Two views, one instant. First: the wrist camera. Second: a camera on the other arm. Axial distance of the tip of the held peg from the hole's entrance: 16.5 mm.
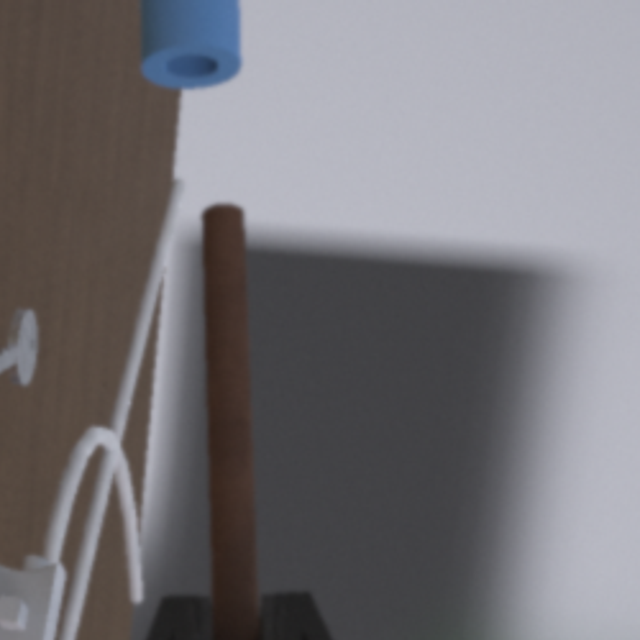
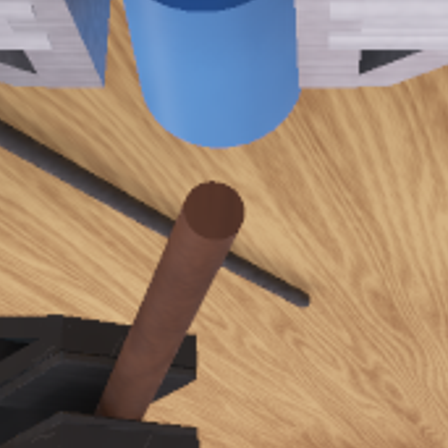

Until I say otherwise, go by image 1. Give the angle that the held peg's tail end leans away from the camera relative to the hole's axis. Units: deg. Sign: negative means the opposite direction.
-13
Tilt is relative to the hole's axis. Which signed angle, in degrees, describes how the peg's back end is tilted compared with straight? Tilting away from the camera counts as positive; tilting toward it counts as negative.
-13°
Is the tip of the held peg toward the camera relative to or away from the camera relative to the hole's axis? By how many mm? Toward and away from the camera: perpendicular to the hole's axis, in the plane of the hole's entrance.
1.5 mm toward
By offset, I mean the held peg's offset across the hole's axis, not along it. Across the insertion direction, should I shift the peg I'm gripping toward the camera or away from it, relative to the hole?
I should shift it away from the camera.
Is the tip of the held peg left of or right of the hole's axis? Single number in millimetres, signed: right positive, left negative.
+3.0
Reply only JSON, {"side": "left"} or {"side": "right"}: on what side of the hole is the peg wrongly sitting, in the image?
{"side": "right"}
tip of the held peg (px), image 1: (222, 215)
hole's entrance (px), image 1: (191, 67)
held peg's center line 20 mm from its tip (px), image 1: (228, 389)
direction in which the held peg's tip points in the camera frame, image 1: [-0.02, -0.97, 0.23]
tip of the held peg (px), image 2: (214, 210)
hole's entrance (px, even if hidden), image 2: (221, 72)
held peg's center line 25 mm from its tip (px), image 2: (162, 322)
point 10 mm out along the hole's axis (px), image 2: (228, 135)
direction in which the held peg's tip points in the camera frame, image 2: [0.23, -0.52, -0.82]
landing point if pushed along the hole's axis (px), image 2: (200, 114)
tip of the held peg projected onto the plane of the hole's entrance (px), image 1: (218, 60)
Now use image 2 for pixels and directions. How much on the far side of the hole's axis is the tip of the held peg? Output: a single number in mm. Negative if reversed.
-2.8
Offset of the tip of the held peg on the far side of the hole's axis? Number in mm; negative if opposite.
-2.8
